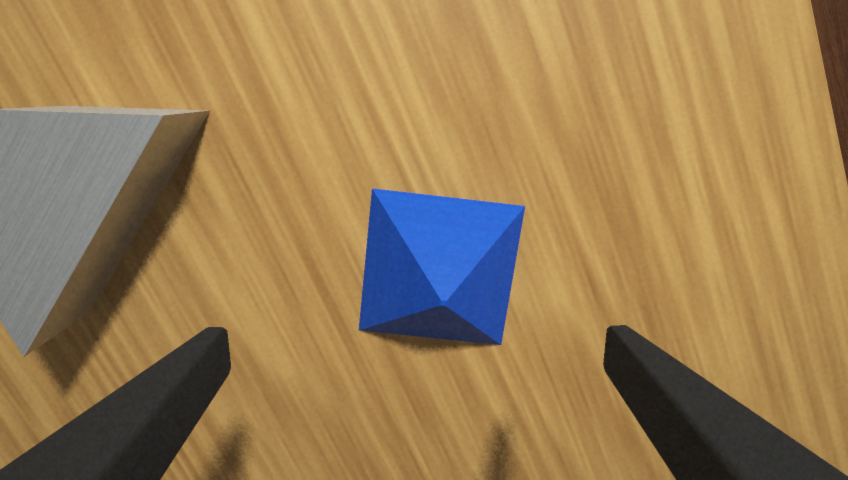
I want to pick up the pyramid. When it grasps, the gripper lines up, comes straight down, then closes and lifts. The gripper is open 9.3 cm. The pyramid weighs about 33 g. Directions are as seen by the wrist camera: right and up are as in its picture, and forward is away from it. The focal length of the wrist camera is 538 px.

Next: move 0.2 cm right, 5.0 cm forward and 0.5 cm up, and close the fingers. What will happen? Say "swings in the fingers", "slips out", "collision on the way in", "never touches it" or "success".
slips out

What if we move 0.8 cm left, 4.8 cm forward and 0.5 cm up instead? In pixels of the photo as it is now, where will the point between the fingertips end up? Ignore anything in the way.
(395, 303)

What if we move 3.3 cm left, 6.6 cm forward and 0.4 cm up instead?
(330, 299)

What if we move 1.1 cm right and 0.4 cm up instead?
(463, 331)

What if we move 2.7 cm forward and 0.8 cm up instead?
(418, 303)

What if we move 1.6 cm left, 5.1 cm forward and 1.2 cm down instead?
(371, 353)
